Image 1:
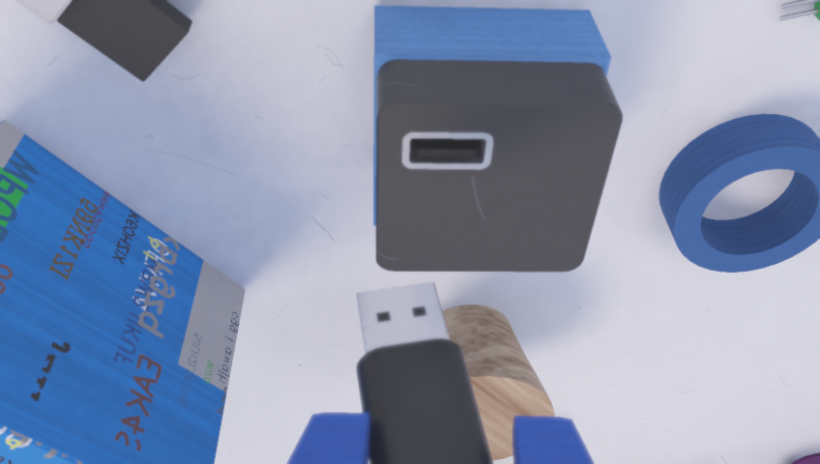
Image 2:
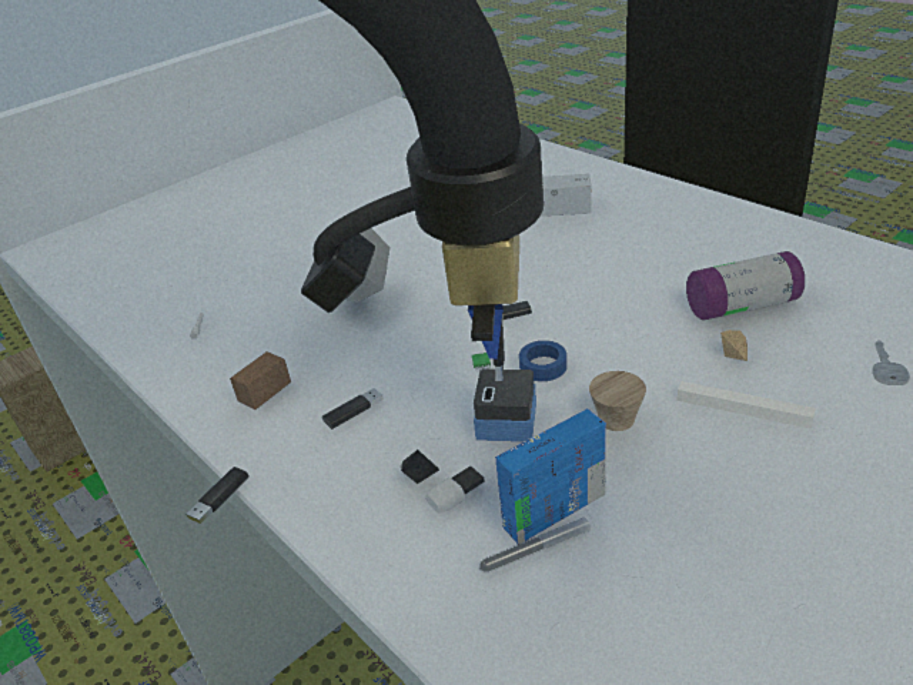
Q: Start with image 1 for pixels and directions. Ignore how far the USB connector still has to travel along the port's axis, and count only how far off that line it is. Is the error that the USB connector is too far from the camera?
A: Yes
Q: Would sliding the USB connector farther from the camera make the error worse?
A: Yes
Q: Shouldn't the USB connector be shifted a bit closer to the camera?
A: Yes
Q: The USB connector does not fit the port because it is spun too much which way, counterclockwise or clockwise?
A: counterclockwise
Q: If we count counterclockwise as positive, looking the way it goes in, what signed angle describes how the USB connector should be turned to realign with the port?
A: -4°
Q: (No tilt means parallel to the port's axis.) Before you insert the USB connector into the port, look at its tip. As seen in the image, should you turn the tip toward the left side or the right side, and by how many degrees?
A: The right side, 8 degrees
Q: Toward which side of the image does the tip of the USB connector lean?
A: Left
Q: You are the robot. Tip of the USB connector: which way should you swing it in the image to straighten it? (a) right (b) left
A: a
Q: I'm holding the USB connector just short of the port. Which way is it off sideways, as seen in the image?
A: Left.
